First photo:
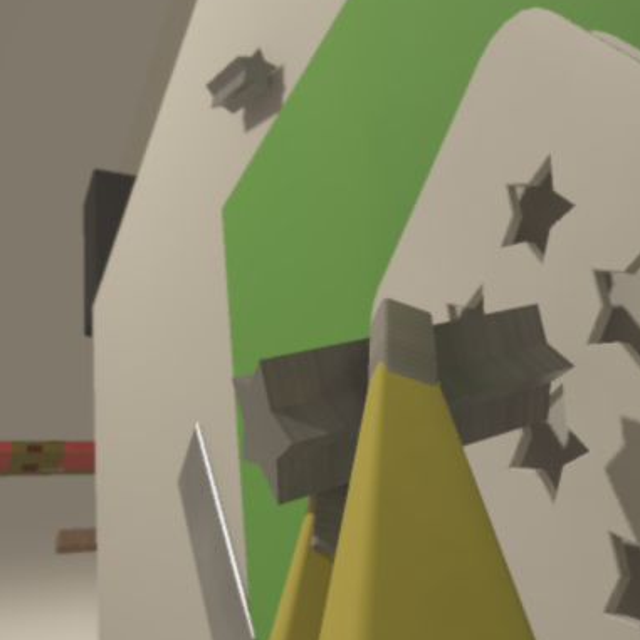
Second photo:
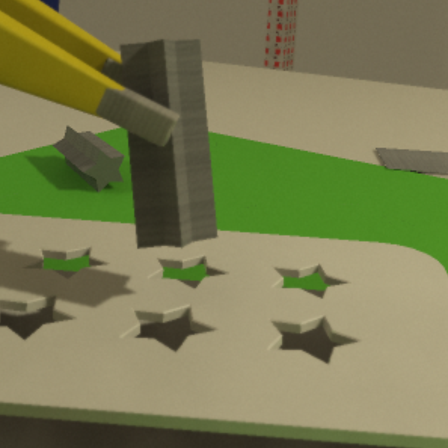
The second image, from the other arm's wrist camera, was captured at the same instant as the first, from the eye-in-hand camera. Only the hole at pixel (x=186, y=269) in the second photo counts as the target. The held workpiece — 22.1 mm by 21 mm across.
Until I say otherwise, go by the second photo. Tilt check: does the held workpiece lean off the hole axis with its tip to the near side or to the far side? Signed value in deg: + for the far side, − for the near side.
-12
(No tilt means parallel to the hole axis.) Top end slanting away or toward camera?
away
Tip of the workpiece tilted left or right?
Right
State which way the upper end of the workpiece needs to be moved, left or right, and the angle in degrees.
Right, 8 degrees
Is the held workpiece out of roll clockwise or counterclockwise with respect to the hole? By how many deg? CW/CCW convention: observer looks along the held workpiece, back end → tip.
Clockwise, 2 degrees
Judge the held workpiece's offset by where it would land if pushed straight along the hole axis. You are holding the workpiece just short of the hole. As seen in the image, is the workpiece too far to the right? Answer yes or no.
No
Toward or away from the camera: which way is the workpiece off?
Toward the camera
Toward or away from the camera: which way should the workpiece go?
Away from the camera
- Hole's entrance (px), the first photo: (544, 441)
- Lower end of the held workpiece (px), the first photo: (529, 360)
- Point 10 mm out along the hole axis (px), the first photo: (508, 441)
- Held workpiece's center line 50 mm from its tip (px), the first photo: (291, 421)
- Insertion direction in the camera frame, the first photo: [0.86, 0.10, 0.50]
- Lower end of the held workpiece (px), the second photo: (176, 240)
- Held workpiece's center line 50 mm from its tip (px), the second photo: (160, 62)
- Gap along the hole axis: 17.8 mm
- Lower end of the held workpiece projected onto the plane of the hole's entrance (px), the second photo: (173, 301)
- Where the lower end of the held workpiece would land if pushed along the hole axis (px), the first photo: (596, 365)
